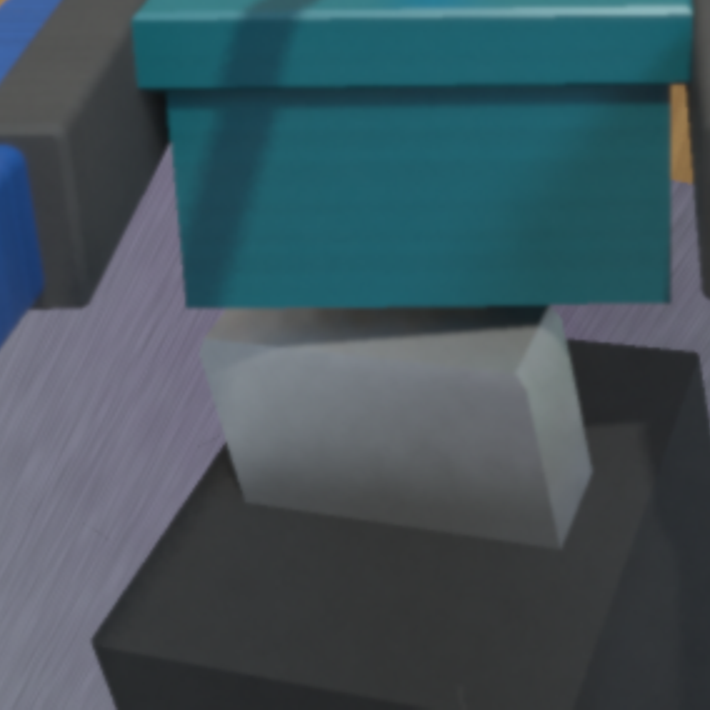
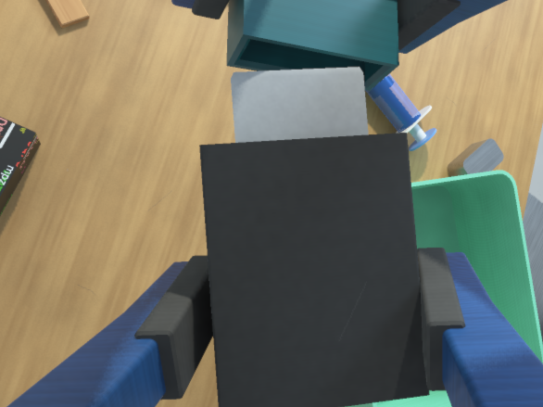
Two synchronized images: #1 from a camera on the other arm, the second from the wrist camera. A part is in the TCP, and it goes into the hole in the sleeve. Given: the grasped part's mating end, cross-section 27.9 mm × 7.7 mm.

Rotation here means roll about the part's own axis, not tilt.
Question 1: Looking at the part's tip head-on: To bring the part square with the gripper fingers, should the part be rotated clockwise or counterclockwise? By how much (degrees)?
clockwise, 9.5°

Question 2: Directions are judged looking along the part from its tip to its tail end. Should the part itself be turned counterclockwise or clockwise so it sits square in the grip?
clockwise

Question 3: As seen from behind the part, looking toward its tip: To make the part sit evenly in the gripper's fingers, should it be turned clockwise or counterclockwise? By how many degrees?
counterclockwise, 9.5°
